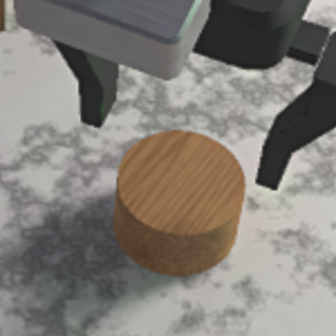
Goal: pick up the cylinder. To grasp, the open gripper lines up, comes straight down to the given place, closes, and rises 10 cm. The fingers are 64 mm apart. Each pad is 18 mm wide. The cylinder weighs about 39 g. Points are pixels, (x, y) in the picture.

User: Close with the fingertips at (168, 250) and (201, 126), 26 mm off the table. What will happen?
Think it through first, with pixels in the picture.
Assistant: Way in: clear.
The fingers overlap it by 4 mm from their tips.
Width at the pads: 51 mm
Once gripped, the pads press on it head-on.
Weight: about 39 g
Center of mass: (178, 202), 2 mm horizontally from the middle of where it's gripped
The pads can hold that.
Answer: It's held firmly, and lifts cleanly.
